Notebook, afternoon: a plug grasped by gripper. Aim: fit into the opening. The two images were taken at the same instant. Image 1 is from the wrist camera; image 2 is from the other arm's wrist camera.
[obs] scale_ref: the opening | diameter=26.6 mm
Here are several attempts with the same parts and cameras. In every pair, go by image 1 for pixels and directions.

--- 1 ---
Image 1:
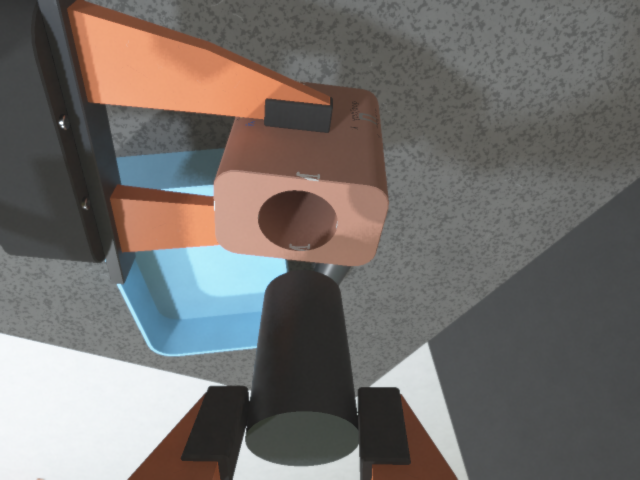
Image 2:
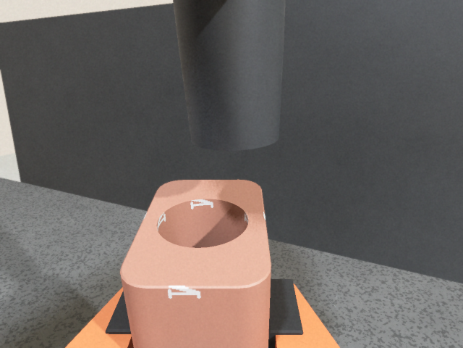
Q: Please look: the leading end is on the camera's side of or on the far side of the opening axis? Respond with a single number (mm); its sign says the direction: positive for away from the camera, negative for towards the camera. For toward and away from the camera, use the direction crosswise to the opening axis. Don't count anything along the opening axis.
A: +9.7
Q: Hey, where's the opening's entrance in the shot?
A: (297, 222)
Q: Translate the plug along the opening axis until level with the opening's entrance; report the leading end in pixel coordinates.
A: (307, 244)
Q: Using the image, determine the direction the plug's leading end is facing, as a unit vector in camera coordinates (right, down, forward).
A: [-0.03, -0.66, 0.75]

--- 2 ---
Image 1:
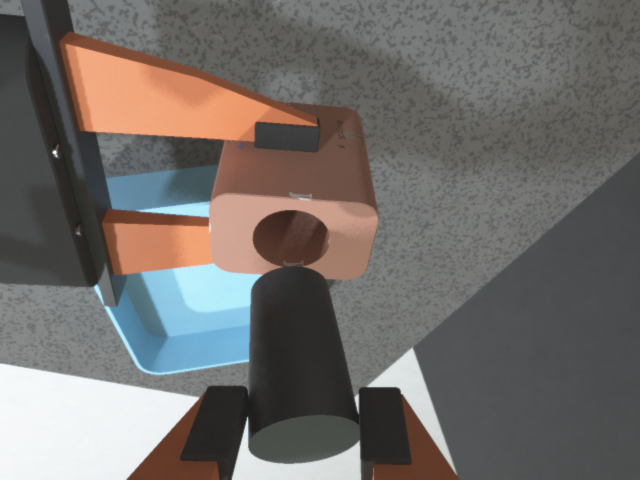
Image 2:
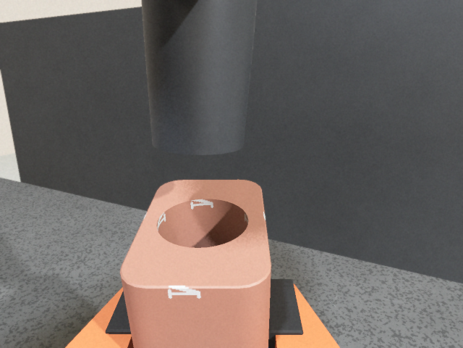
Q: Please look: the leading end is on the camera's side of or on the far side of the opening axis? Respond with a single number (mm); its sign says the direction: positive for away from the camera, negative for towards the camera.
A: 0.0
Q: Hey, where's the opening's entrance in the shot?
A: (291, 240)
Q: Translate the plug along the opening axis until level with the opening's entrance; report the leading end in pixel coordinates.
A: (291, 240)
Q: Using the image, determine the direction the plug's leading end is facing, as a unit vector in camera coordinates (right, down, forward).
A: [-0.13, -0.71, 0.69]
